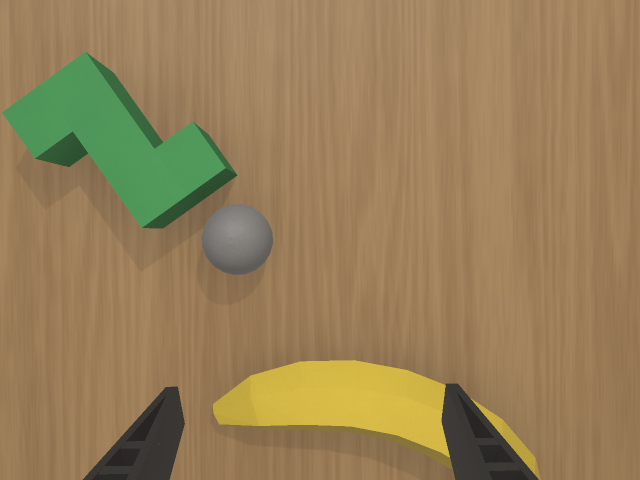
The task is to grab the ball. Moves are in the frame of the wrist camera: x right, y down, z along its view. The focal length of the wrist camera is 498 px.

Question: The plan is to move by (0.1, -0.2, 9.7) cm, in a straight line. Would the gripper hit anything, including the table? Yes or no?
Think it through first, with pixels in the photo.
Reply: Path of the gripper's tip: (312, 404) to (318, 326)
Height above the table: 12.4 cm to 2.7 cm
Nothing is in the way.
Answer: No

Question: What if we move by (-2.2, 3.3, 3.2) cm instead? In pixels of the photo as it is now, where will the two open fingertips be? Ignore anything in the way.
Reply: (138, 479) and (346, 477)
